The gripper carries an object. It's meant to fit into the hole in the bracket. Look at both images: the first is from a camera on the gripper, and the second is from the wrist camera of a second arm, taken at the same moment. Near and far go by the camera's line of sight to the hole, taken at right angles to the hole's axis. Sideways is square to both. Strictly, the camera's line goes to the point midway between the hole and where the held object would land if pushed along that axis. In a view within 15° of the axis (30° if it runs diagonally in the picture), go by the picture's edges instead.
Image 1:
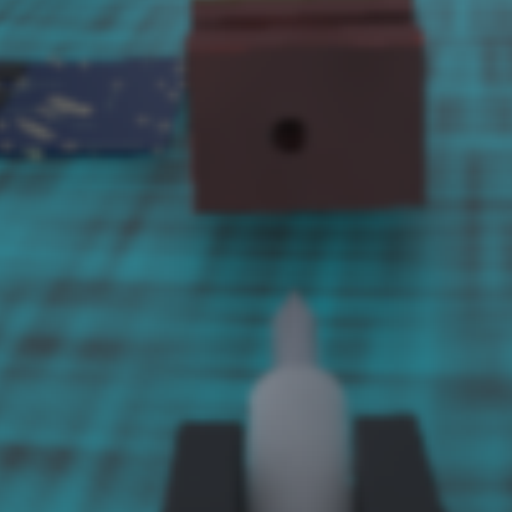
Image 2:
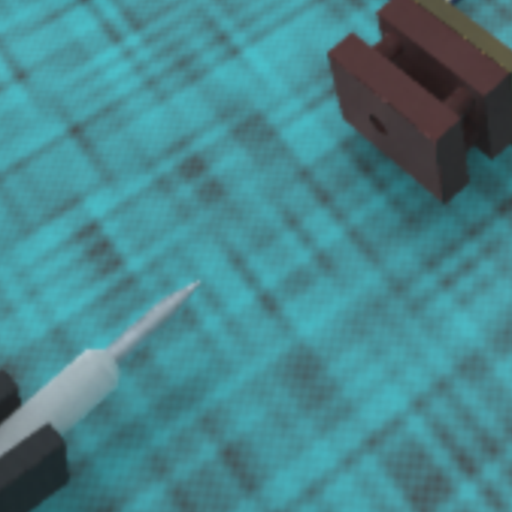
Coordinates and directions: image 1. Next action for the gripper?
It's lined up and straight, so push it straight in.
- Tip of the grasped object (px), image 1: [294, 295]
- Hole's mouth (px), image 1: [289, 135]
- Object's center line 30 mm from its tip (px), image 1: [299, 454]
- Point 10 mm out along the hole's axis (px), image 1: [290, 164]
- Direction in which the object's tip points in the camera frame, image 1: [0.01, -0.22, 0.98]
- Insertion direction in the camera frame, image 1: [0.01, -0.22, 0.98]
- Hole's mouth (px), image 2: [377, 124]
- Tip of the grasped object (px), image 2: [199, 282]
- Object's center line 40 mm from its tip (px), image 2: [16, 444]
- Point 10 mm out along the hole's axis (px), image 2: [341, 156]
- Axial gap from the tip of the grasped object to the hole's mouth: 45.8 mm
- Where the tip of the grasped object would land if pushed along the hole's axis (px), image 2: [377, 124]
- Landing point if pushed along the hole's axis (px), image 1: [289, 135]
